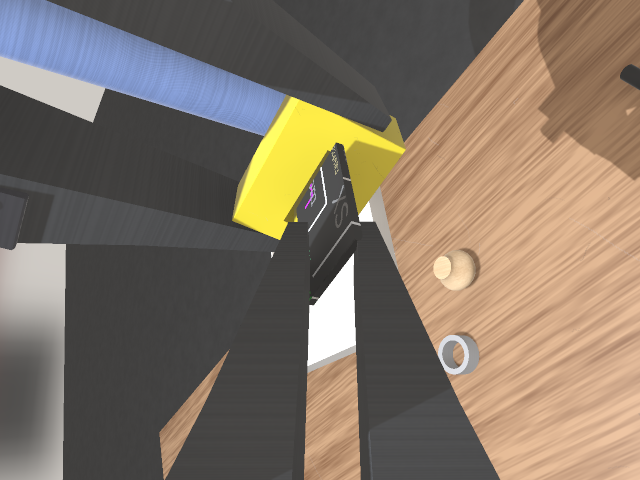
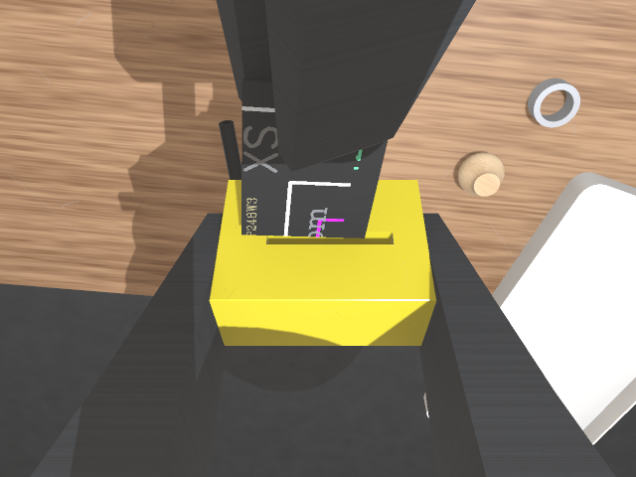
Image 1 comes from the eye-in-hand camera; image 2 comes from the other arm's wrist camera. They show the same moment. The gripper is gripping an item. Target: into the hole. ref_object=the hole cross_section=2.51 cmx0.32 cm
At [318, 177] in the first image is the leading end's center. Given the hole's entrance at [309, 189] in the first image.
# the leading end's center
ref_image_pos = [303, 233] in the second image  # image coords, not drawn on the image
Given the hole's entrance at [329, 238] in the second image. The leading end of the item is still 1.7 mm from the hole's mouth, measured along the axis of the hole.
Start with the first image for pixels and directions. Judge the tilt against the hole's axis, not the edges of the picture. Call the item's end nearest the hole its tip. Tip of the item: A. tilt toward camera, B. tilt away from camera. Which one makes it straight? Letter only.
B
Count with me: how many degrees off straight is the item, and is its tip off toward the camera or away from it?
9.7 degrees, toward the camera.
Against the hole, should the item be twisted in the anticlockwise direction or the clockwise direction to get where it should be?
clockwise
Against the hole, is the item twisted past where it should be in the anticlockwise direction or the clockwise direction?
anticlockwise
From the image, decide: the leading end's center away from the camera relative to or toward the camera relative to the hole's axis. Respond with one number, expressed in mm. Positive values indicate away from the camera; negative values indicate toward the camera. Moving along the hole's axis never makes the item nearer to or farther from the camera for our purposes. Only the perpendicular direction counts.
-5
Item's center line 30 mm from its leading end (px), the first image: [331, 267]
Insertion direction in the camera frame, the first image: [-0.04, -0.62, 0.78]
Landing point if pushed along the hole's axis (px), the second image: [303, 238]
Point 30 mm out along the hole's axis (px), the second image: [332, 117]
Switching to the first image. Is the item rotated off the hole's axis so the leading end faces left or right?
Left
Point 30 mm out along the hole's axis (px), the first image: [311, 263]
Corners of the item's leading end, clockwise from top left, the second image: [241, 228], [363, 231], [364, 239], [241, 235]
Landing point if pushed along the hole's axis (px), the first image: [318, 174]
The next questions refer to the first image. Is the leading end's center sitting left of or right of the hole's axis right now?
Right
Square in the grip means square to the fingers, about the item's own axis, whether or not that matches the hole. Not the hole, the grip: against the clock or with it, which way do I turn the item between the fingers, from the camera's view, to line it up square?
against
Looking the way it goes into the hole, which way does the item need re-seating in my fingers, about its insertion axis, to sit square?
Counterclockwise
